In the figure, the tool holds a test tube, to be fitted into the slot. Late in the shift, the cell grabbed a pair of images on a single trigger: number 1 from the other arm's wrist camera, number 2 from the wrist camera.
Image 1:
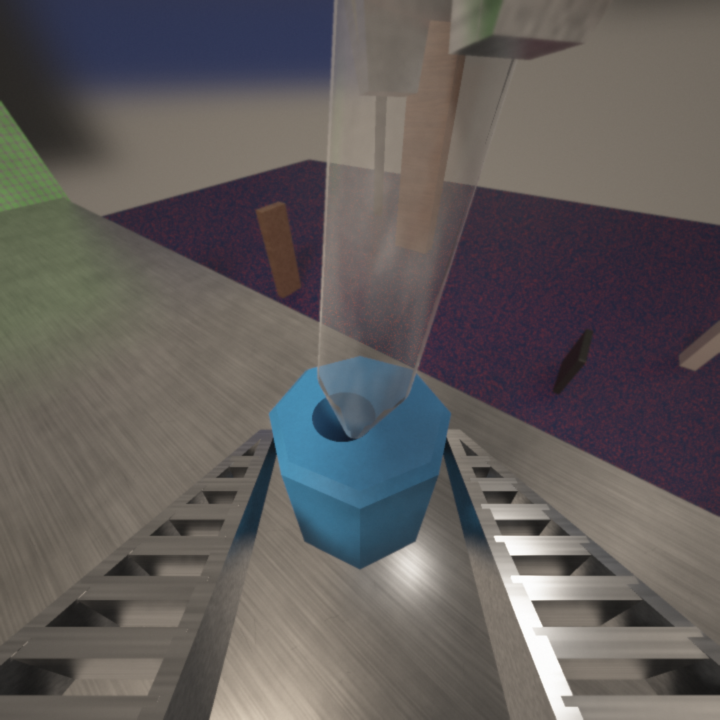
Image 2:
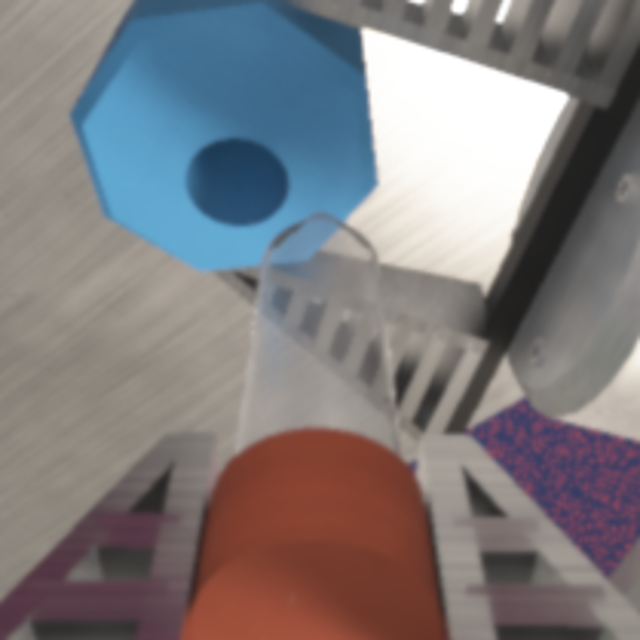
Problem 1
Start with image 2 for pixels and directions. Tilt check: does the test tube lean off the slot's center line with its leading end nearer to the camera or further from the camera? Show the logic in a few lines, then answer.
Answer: If it were straight, the test tube would be seen about 34° from end-on
It's seen about 27° from end-on
Its rear end leans 34 - 27 = 7° nearer to the camera, so its leading end points further from the camera
So: further
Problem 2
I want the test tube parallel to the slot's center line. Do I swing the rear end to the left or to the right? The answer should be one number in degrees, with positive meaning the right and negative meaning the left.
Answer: 1
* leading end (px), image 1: (354, 430)
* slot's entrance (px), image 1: (343, 415)
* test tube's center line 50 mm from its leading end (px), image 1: (412, 109)
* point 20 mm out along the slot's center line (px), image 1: (340, 357)
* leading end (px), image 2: (321, 223)
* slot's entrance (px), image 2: (237, 183)
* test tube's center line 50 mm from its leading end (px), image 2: (318, 447)
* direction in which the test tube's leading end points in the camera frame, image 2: [0.01, -0.45, 0.89]
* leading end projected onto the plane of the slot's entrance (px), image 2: (321, 185)
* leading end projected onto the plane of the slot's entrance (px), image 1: (355, 460)
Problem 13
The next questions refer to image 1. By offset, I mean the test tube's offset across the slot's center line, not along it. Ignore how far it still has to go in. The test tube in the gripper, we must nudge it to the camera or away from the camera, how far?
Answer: Away from the camera, 13.7 mm.
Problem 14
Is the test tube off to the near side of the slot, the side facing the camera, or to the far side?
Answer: near
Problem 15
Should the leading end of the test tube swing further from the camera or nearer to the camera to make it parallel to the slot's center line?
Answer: further
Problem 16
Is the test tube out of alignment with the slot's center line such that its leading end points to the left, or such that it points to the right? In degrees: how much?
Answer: left, 7°
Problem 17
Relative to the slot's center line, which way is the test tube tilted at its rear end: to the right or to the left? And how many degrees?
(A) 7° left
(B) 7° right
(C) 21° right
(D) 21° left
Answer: B
